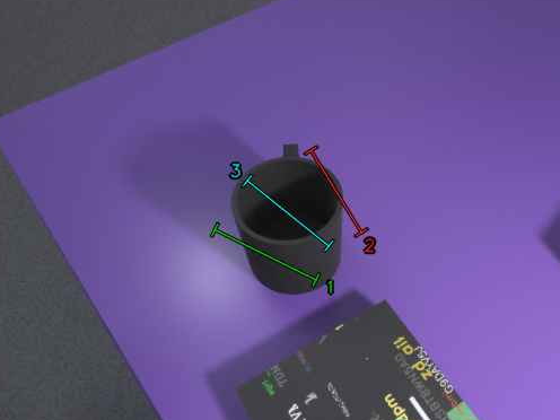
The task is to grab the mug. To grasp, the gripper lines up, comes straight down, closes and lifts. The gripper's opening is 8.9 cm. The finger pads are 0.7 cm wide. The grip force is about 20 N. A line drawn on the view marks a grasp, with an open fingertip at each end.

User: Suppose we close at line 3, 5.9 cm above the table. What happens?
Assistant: It's held firmly, and lifts cleanly.
